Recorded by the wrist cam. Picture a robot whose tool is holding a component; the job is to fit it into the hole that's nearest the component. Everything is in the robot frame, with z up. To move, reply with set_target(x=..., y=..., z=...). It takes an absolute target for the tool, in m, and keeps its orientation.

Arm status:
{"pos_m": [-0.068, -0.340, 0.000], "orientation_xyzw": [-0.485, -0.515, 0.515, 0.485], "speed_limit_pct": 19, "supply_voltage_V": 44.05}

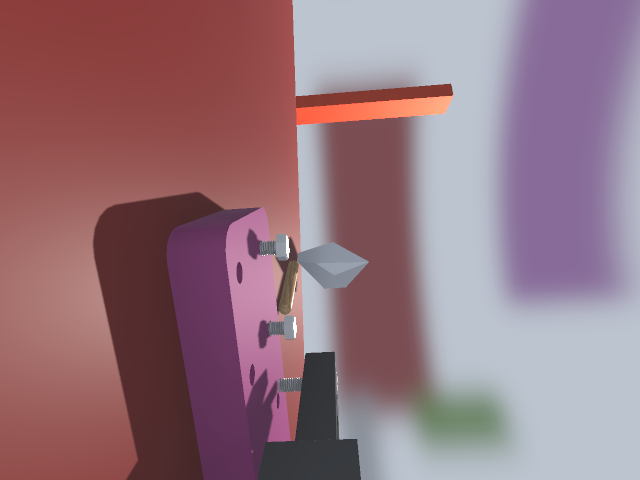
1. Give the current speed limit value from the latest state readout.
19%
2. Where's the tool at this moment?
[-0.068, -0.340, 0.000]
